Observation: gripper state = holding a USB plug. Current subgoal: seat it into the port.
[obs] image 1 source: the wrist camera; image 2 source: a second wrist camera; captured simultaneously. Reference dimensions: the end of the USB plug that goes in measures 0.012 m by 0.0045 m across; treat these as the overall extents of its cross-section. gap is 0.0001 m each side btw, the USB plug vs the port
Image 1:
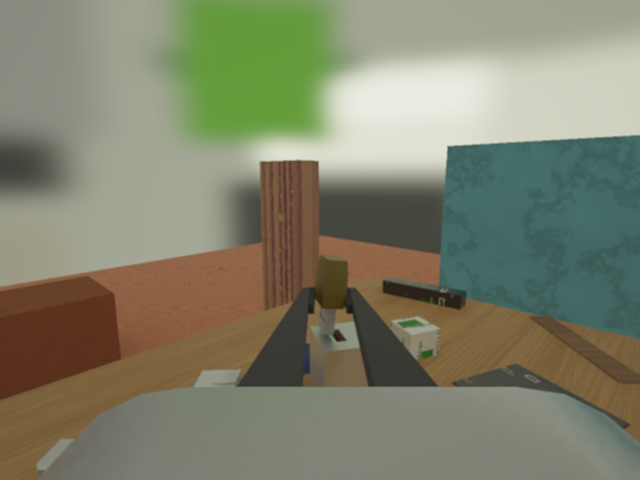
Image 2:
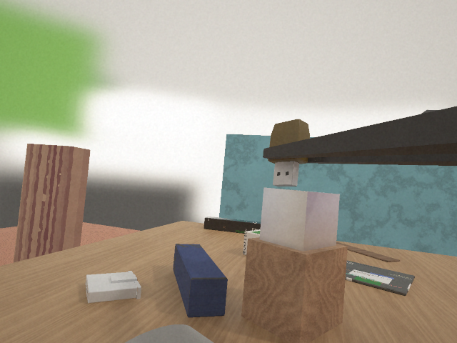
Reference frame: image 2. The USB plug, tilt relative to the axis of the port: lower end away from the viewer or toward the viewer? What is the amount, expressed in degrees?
Toward, 8°

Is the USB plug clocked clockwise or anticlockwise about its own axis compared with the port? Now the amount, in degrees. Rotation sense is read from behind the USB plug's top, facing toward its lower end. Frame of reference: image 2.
Clockwise, 3°

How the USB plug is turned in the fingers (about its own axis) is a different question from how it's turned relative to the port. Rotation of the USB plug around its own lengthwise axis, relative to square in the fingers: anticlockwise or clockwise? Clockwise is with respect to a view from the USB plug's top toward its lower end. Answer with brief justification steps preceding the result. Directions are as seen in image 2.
Across its lower end, its midline runs from (275, 185) to (294, 185)
Square in the fingers, that would run from (276, 186) to (292, 185)
So it's rolled about 12° anticlockwise
So: Anticlockwise

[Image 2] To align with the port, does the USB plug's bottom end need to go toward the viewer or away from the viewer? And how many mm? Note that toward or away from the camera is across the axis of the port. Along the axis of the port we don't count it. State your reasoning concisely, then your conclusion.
Image 2: lower end at (284, 185), port at (294, 190)
Image 1: lower end at (325, 330), port at (337, 335)
Let g be the gap along the axis, d the offset away from image 2's camera, and s the offset to the right in image 2
s ≈ -5.2 mm
In image 2 it looks 1.7 mm out along the axis: 1.0 g = 1.7
In image 1 it looks -5.4 mm across the axis (right is positive): 0.61 d + 0.79 s = -5.4
Solving: g = 1.7 mm, d = -2.1 mm
So: Away, 2.1 mm

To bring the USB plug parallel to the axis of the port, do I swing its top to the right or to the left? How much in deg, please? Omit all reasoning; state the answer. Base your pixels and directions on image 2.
Left, 1°

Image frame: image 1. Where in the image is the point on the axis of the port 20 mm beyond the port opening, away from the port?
(337, 291)

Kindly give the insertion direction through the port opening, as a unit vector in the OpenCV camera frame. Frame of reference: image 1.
[0.00, 0.98, 0.18]

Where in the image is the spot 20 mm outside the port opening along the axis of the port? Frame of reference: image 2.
(298, 150)

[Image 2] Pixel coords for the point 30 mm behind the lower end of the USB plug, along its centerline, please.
(290, 128)

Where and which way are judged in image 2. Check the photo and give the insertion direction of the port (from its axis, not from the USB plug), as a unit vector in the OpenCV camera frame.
[-0.09, 1.00, -0.04]

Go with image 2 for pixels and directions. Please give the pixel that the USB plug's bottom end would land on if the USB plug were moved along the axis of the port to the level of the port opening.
(284, 189)

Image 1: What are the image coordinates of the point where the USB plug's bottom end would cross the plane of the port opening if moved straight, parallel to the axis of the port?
(325, 333)

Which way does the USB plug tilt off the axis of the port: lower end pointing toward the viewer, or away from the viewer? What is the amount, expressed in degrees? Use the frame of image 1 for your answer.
Toward, 6°

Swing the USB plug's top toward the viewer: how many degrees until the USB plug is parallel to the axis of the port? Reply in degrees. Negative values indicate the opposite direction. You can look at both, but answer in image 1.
6

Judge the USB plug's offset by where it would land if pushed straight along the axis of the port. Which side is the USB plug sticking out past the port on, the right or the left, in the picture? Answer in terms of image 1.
left

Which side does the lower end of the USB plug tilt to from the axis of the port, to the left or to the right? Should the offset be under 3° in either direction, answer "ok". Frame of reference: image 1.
Left

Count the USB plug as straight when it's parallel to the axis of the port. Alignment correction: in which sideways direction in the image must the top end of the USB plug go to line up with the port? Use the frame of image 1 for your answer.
Left
